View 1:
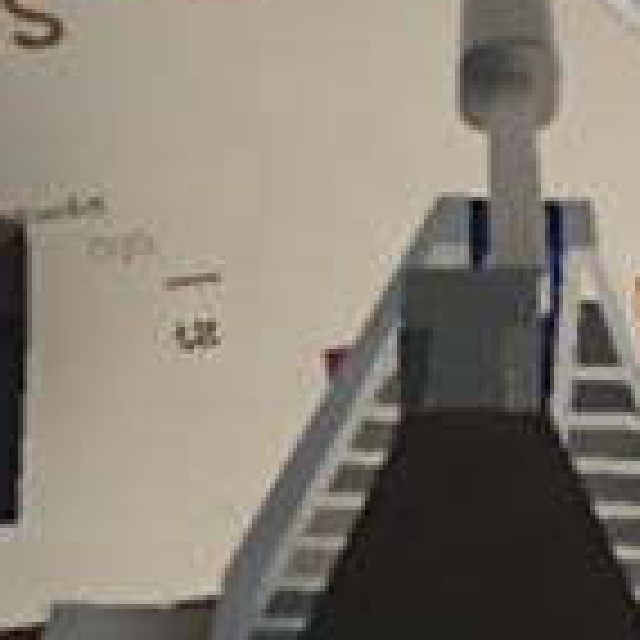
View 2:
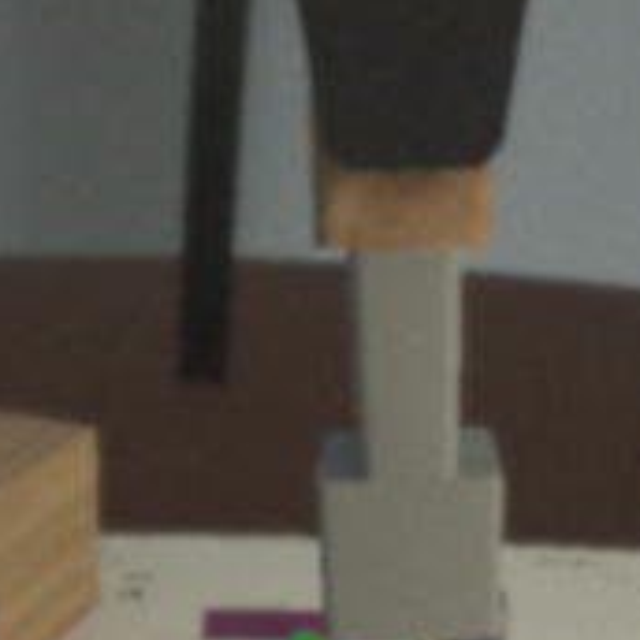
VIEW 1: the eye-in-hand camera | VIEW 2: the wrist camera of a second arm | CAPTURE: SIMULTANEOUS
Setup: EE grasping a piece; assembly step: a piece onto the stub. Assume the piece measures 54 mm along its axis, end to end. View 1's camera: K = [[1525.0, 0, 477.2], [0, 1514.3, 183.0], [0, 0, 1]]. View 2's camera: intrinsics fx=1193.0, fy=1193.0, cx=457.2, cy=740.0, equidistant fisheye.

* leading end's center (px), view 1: (470, 325)
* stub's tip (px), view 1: (519, 296)
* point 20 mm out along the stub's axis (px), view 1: (524, 410)
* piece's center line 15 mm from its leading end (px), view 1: (469, 401)
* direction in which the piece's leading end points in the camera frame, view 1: [0.00, -0.38, 0.93]
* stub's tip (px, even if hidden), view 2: (471, 595)
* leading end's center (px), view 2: (411, 608)
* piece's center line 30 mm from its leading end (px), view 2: (403, 223)
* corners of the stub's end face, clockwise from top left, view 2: (444, 584), (495, 583), (499, 606), (446, 607)
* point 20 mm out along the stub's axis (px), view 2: (471, 357)
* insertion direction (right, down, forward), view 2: [0.01, 0.83, 0.56]
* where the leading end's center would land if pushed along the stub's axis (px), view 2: (411, 614)
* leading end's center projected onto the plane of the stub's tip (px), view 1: (470, 322)
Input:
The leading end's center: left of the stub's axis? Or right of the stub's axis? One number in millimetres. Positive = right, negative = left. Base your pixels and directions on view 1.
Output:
-4.9
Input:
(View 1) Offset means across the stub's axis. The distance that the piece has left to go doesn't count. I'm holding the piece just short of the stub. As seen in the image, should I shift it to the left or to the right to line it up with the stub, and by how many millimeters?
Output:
To the right, 4.9 mm
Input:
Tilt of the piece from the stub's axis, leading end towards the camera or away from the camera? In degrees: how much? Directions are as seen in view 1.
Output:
away, 3.7 degrees
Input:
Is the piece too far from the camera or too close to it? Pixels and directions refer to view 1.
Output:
Too far from the camera, by 2.9 mm.
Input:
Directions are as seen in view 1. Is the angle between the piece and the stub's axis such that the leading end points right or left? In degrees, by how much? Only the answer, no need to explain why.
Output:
left, 0.2 degrees
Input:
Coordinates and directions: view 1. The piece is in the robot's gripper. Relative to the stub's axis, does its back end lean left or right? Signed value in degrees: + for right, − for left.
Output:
0.2
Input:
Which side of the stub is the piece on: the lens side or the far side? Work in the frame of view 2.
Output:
the lens side
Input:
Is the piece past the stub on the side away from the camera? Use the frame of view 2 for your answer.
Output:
No
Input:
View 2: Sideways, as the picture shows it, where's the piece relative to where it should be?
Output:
Too far left
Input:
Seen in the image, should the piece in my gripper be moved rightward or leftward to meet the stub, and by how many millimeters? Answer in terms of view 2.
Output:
Rightward, 4.8 mm
